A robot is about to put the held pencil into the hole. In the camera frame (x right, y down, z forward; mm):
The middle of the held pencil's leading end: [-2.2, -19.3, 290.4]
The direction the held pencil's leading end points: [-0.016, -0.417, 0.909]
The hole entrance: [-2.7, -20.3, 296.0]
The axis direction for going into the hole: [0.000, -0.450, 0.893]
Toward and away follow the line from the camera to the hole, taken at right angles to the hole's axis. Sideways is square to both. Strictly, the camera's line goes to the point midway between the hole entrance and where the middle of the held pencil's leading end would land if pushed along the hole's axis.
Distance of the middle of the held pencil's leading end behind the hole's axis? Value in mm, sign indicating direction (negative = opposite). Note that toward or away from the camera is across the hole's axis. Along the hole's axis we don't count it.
-1.6
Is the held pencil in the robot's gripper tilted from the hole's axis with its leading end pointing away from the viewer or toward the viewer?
away
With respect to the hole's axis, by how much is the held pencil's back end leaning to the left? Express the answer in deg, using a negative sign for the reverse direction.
-1
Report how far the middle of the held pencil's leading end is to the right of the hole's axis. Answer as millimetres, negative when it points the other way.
0.5
